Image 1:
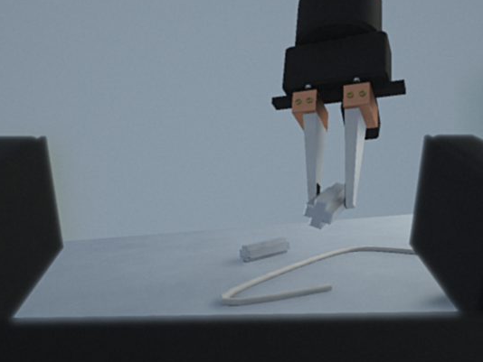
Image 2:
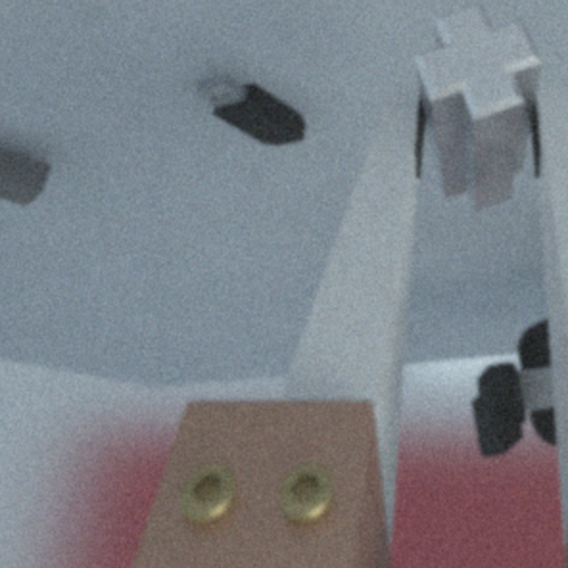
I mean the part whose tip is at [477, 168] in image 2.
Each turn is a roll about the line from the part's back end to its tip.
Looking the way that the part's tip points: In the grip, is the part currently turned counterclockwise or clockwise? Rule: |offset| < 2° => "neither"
Counterclockwise
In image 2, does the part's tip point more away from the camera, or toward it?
Away
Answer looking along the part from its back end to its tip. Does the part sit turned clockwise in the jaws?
No
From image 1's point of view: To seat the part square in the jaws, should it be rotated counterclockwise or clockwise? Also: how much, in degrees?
Counterclockwise, 20.7°
